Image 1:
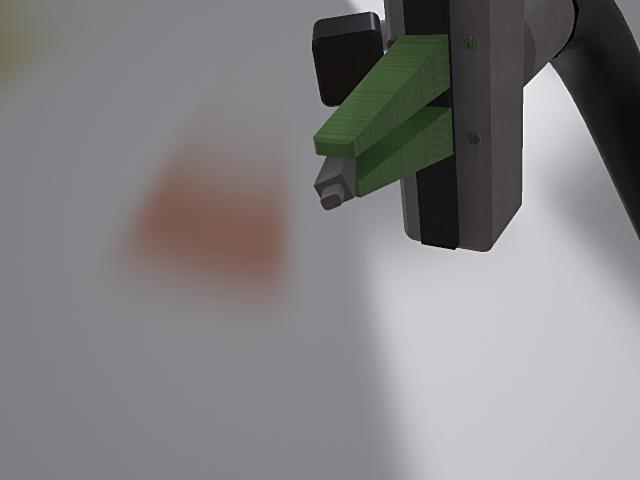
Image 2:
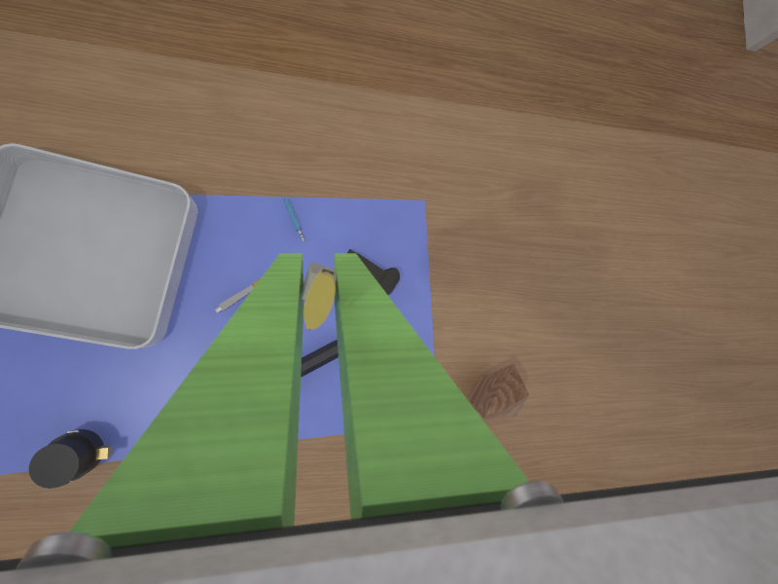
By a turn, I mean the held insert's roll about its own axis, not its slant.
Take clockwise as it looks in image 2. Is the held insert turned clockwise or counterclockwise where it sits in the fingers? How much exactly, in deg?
19 degrees clockwise

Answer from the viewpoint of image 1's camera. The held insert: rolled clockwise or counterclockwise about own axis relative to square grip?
Counterclockwise

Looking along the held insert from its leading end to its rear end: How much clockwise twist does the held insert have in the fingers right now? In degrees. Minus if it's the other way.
-19

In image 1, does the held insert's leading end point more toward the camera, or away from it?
Toward

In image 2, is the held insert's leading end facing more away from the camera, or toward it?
Away

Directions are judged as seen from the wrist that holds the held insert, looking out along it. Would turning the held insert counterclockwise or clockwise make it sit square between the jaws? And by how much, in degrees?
19 degrees counterclockwise
